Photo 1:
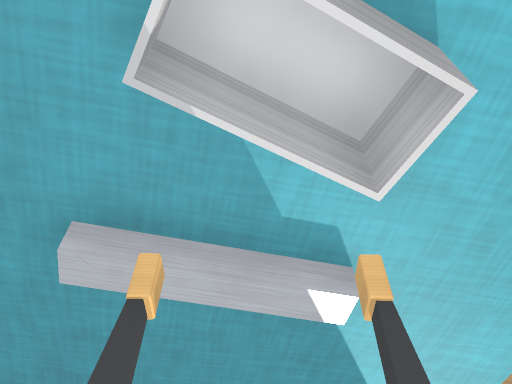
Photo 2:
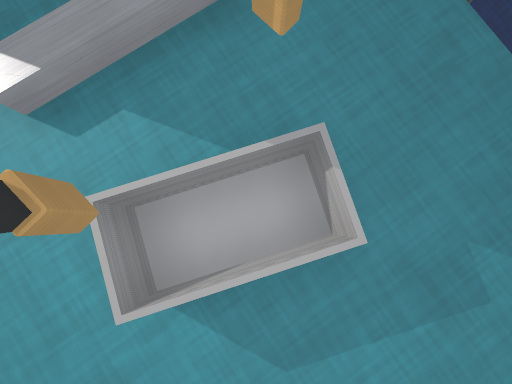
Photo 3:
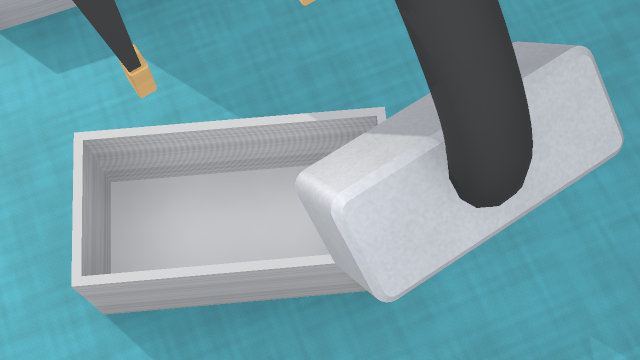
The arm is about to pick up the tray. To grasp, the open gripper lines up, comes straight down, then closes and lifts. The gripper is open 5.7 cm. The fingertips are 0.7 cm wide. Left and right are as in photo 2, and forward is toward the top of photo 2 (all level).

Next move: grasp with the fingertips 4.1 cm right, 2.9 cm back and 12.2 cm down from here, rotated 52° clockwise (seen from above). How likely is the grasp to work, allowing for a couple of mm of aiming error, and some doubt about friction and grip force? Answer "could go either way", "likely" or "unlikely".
unlikely
